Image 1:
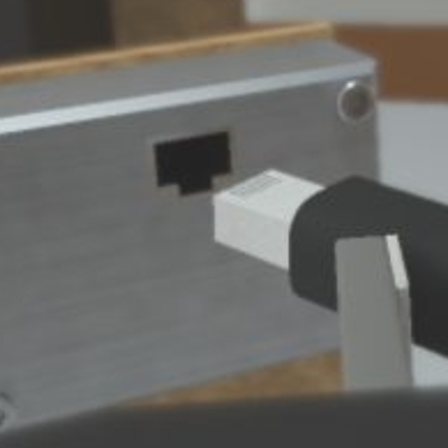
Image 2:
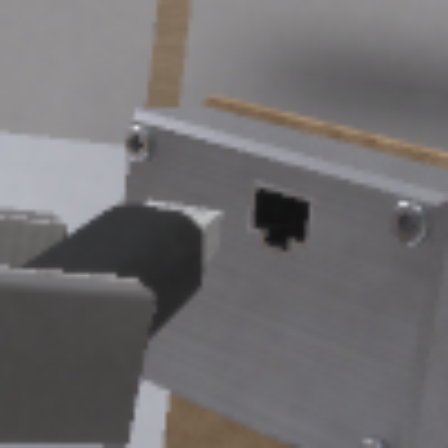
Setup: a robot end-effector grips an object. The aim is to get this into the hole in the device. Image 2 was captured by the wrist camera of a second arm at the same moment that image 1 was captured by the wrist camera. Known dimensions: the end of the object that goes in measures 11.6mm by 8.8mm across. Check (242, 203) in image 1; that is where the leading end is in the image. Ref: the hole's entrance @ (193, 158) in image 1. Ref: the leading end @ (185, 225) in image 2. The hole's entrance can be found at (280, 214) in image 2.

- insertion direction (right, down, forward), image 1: [-0.40, -0.23, 0.89]
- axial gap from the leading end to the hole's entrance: 22.8 mm

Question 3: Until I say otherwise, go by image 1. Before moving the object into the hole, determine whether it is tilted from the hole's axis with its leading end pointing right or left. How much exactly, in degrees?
27° left

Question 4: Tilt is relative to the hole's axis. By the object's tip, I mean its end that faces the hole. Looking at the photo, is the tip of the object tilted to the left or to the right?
To the left.
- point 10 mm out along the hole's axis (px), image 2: (240, 219)
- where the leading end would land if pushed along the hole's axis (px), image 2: (280, 215)

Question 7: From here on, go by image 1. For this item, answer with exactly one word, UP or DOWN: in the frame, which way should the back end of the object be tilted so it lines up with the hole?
UP

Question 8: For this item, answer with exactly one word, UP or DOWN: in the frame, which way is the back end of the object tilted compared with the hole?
DOWN
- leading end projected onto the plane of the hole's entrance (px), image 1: (193, 159)
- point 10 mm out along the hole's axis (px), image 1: (213, 176)
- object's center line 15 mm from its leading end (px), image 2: (152, 252)
